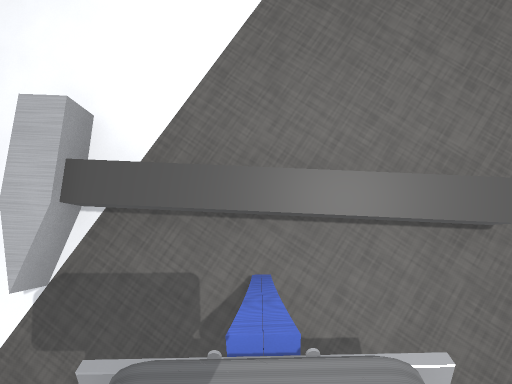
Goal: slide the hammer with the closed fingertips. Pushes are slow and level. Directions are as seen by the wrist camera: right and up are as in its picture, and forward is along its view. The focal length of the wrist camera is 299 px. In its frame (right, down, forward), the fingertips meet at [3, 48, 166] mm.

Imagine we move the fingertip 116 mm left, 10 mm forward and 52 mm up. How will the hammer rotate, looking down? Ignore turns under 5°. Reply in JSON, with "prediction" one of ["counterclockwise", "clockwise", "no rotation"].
{"prediction": "no rotation"}
